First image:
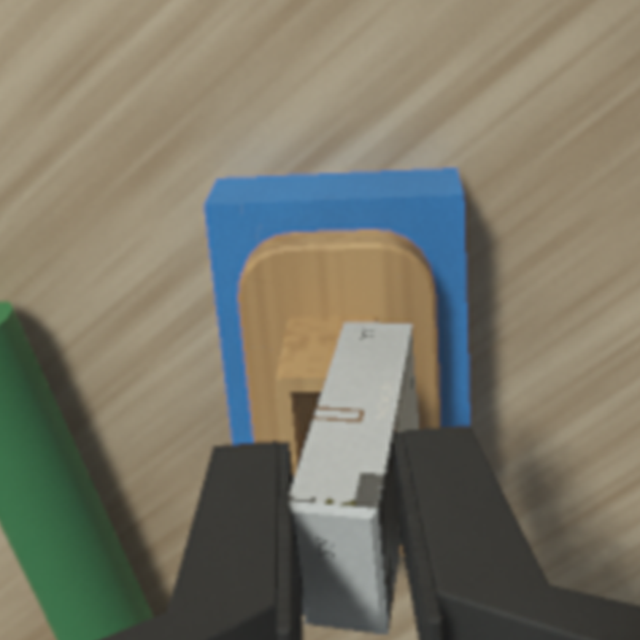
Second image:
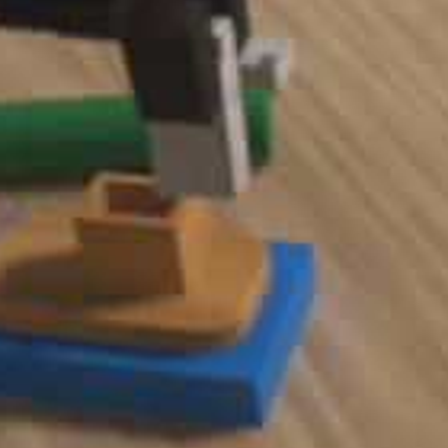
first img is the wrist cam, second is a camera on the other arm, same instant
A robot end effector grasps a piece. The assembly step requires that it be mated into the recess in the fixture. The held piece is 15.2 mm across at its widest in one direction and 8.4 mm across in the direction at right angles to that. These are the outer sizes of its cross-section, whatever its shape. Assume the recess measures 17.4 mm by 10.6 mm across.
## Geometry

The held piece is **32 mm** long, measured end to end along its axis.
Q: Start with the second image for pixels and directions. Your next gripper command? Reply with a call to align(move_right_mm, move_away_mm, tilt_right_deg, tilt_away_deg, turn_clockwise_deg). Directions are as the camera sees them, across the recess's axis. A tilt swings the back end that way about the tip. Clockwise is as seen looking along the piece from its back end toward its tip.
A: align(-13.1, 15.6, -1, -8, 1)
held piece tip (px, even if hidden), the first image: [382, 372]
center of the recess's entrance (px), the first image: [330, 442]
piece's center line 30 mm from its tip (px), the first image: [342, 554]
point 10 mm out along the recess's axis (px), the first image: [327, 489]
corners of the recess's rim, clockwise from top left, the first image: [290, 391], [363, 390], [370, 491], [299, 491]
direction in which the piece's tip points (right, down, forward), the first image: [0.25, -0.34, 0.91]
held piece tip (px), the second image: [204, 188]
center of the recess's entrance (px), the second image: [135, 199]
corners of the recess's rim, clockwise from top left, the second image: [104, 179], [185, 187], [168, 219], [84, 211]
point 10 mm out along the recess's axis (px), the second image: [127, 157]
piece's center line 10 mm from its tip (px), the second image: [197, 140]
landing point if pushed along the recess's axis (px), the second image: [211, 233]
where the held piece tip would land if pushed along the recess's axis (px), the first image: [382, 329]
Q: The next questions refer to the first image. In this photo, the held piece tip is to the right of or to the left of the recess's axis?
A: right
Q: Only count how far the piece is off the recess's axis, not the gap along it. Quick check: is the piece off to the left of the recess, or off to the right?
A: It's off to the right.
